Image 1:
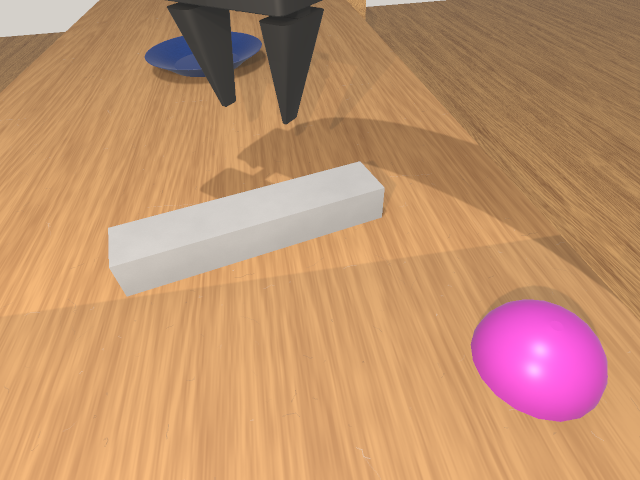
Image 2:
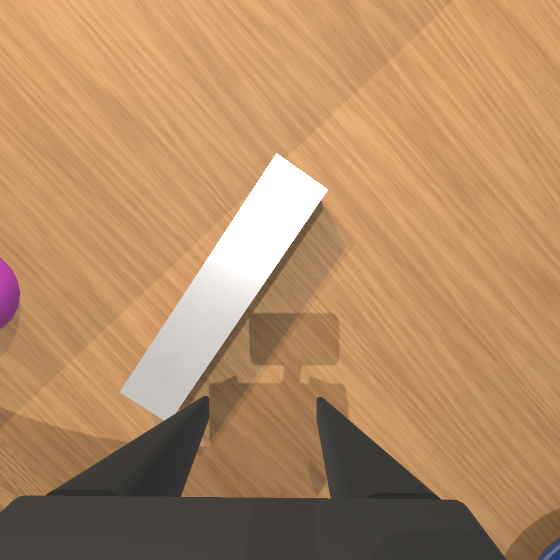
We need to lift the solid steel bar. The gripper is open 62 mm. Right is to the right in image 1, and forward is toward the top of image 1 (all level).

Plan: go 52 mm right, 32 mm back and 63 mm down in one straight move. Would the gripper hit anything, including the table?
Yes
